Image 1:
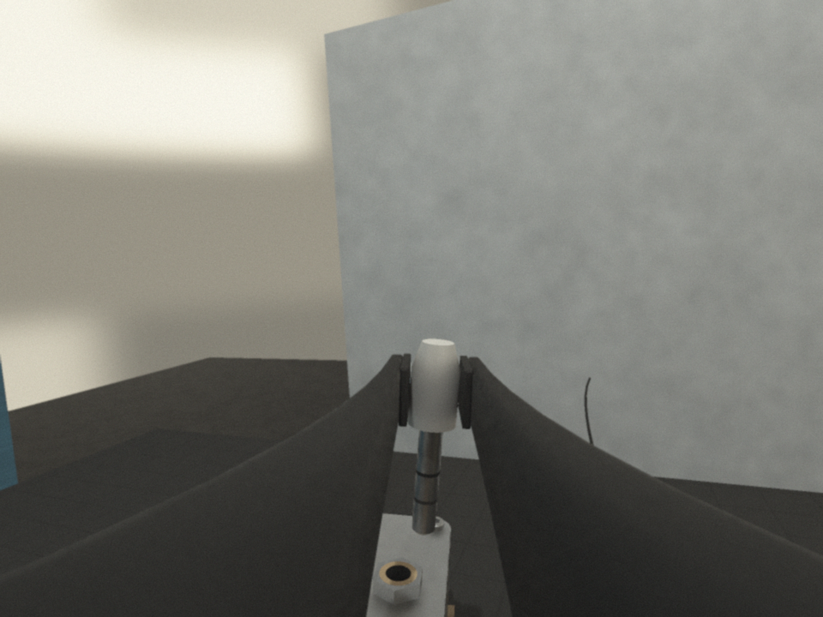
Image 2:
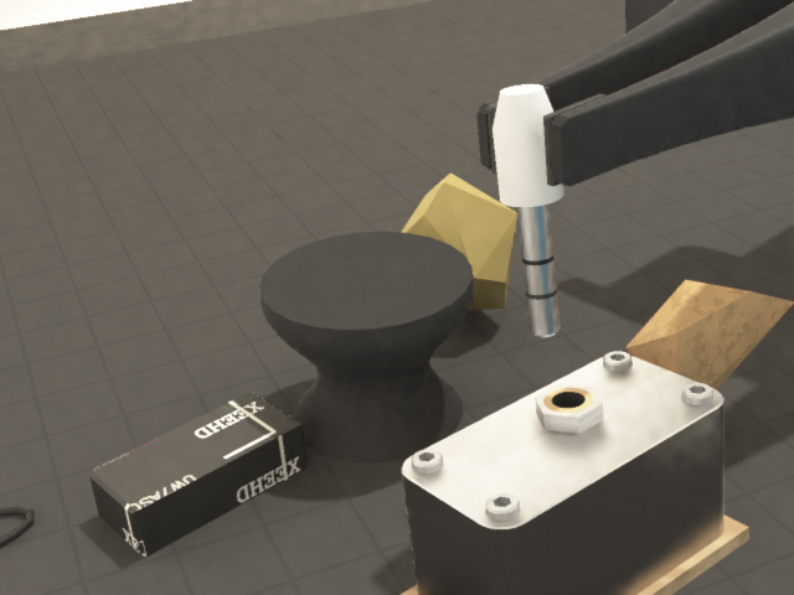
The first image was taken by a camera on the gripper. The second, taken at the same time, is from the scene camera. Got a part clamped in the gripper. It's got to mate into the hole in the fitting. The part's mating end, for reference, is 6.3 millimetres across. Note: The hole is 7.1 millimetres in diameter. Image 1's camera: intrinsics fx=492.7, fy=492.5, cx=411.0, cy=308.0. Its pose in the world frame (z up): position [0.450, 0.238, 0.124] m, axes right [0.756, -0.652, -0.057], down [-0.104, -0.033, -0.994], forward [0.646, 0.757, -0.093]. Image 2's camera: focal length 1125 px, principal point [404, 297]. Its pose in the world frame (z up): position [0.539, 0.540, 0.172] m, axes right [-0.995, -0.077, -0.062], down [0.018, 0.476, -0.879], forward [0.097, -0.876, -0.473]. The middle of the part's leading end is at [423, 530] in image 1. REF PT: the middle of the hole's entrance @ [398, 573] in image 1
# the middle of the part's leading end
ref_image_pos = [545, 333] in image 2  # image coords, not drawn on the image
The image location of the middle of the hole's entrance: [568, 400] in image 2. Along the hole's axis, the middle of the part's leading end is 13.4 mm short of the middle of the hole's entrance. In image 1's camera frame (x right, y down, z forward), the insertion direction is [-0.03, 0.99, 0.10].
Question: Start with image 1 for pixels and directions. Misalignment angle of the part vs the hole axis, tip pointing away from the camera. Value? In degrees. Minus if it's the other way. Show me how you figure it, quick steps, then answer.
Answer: If it were straight, the part would be seen about 60° from end-on
It's seen about 59° from end-on
Its back end leans 60 - 59 = 1° closer to the camera, so its tip points farther from the camera
Answer: 1
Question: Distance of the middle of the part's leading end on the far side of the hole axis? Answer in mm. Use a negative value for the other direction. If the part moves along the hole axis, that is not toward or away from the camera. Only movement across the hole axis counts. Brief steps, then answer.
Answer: Image 1: tip at [423, 530], hole at [398, 573]
Image 2: tip at [545, 333], hole at [568, 400]
Let g be the gap along the axis, d the offset away from image 1's camera, and s the offset to the right in image 1
s ≈ 6.4 mm
In image 1 it looks 10.2 mm out along the axis: 0.83 g + 0.56 d - 0.01 s = 10.2
In image 2 it looks 14.2 mm out along the axis: 0.87 g - 0.38 d + 0.33 s = 14.2
Solving: g = 13.3 mm, d = -1.4 mm
Answer: -1.4
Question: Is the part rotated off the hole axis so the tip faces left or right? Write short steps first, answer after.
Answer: Tip at [423, 530]
50 mm back along its center line: [437, 348]
If it were straight, that would be at [428, 347]
The difference has a component of 8.7 px right
At about 3.88 px/mm, that's 8.7 / 3.88 = 2.2 mm
Its back end leans asin(2.2 / 50) = 3° that way, so its tip points left
Answer: left
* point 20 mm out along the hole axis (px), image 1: [400, 503]
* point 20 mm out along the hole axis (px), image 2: [563, 314]
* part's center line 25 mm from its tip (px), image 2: [534, 220]
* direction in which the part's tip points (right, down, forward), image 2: [0.13, 0.92, 0.37]
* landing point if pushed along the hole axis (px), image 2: [549, 388]
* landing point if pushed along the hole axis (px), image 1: [421, 577]
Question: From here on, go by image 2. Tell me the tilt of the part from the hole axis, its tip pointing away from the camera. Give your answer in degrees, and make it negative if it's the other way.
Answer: -2
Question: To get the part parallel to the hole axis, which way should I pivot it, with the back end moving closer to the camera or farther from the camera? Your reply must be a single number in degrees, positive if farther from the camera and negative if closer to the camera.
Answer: -2
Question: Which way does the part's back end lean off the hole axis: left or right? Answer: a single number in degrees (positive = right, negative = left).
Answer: -1
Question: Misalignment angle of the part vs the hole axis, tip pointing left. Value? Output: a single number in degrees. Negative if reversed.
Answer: -1
